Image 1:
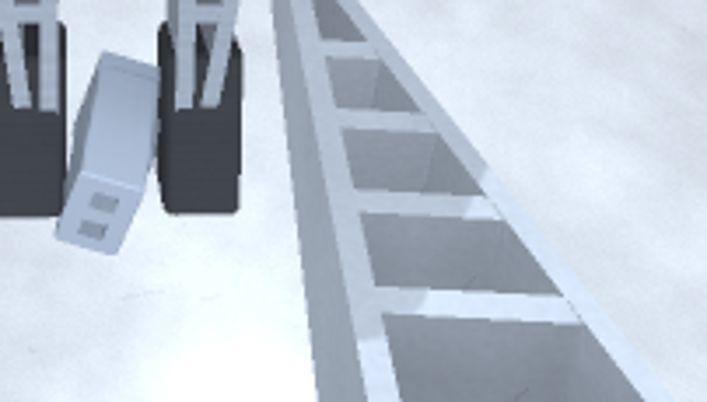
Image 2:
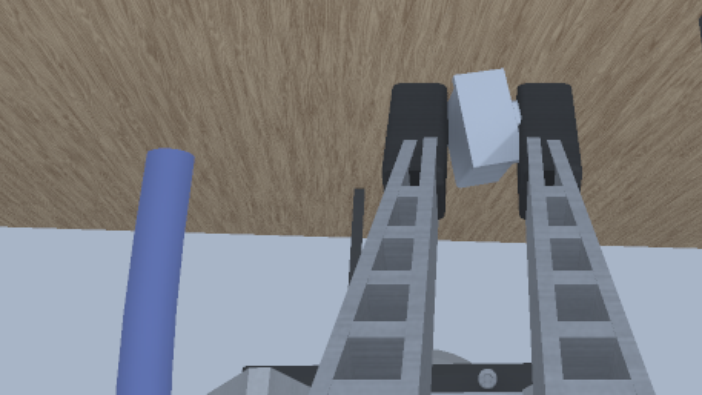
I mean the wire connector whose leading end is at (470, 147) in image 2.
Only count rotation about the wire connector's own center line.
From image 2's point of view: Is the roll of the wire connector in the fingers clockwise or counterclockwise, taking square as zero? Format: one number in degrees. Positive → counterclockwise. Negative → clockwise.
12
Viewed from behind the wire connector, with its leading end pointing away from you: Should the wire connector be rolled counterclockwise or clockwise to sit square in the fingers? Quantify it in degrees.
Clockwise, 12°
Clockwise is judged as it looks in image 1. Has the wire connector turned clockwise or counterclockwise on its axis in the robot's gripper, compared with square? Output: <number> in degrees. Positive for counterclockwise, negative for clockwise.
-12
